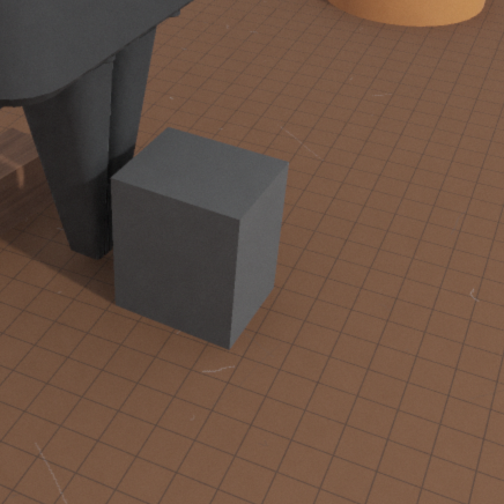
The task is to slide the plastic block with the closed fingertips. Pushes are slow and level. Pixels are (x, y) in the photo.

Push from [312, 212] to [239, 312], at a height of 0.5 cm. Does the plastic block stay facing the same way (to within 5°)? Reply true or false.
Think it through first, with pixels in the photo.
In the photo, it goes mostly down.
The center of mass is at [198, 236]. Projected to the push's height, it's at [196, 284].
The push's line passes right of the center of mass.
Pushing down, right of the center of mass, turns it clockwise.
Answer: false
